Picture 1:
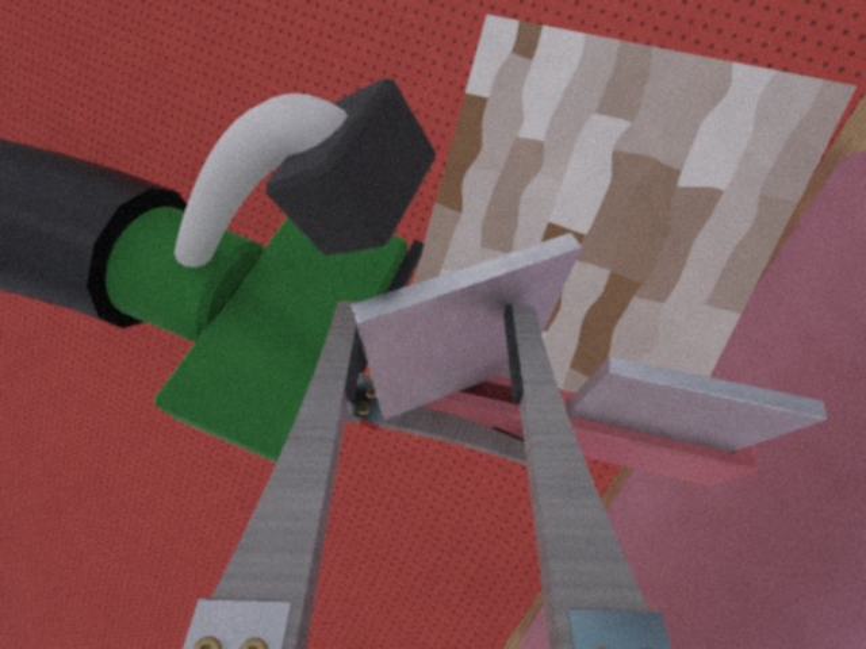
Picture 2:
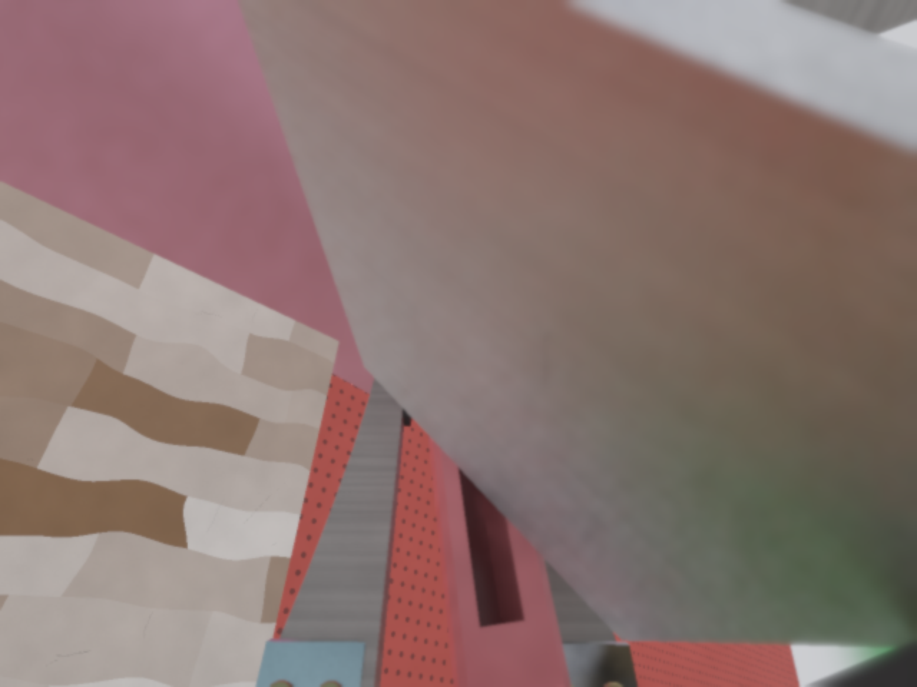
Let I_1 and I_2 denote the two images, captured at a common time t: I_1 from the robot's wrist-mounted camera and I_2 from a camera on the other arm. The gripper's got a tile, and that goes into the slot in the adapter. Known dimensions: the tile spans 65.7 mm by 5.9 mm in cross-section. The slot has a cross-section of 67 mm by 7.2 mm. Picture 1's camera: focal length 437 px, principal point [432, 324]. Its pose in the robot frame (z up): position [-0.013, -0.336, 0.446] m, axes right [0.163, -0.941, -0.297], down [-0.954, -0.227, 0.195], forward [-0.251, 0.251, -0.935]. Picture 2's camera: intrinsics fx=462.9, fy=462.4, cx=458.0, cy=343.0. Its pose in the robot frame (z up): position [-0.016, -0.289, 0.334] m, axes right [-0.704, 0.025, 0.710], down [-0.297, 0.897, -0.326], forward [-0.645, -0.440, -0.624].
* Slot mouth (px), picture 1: [479, 387]
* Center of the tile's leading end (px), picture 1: [456, 384]
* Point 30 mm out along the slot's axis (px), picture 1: [488, 359]
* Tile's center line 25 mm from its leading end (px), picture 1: [460, 358]
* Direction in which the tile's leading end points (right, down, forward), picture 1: [-0.01, 0.51, 0.86]
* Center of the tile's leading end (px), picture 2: [484, 472]
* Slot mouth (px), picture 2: [470, 426]
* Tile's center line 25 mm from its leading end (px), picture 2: [493, 417]
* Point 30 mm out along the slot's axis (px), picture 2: [483, 339]
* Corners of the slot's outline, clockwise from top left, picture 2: [434, 296], [464, 294], [524, 620], [479, 627]
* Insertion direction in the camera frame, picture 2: [-0.04, 0.56, 0.83]
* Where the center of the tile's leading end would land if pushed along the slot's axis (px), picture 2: [484, 473]
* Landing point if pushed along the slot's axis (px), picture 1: [456, 385]
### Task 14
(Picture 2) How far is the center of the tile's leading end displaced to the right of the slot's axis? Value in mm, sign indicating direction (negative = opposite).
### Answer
+4.2
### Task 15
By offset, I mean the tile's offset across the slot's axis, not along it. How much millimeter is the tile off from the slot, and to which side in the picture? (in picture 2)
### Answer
4.2 mm to the right
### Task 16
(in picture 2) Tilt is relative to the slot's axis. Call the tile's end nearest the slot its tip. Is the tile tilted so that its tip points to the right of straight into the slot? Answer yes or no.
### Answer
yes
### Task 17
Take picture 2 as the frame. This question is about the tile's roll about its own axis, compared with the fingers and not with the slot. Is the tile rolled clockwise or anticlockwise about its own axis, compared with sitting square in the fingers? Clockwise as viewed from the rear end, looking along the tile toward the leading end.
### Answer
Anticlockwise
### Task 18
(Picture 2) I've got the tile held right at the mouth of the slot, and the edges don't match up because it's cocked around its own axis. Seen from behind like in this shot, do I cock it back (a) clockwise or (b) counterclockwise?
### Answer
a
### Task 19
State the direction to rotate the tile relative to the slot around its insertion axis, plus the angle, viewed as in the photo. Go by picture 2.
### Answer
clockwise, 35.3°
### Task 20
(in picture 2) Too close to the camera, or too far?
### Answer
Too close.
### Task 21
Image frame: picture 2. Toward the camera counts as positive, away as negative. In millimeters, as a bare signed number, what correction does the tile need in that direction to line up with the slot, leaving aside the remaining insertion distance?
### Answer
-8.6
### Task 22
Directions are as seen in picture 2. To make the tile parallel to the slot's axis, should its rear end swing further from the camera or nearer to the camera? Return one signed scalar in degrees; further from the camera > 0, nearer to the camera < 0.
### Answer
+2.0
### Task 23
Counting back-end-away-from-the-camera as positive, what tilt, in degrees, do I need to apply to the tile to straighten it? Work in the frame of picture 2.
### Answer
2.0 degrees
